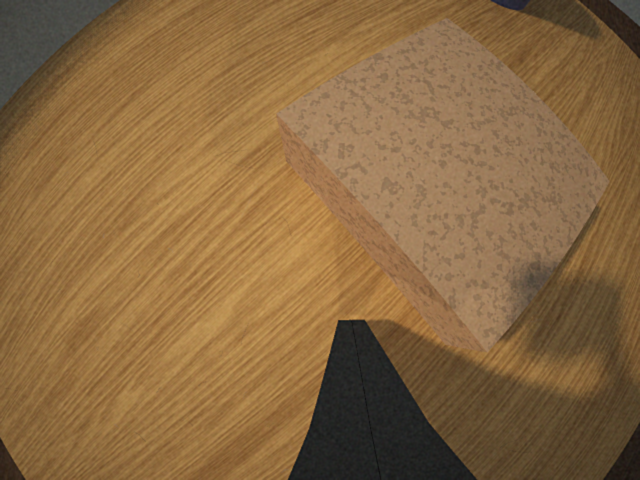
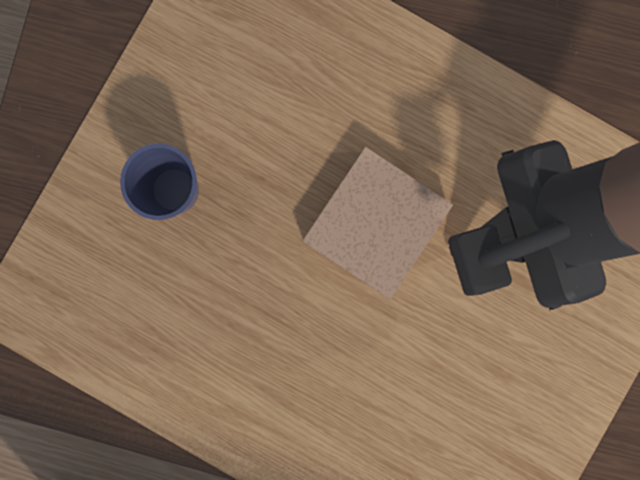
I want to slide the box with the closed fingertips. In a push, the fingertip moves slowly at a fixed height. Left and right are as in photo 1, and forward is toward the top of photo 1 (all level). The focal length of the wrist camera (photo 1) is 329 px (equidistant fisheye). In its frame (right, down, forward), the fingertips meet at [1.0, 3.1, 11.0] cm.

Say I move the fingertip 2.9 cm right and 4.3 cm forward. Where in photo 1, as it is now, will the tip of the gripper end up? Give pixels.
[423, 211]

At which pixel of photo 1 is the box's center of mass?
[457, 165]

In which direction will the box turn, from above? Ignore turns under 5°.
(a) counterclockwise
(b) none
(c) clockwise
b
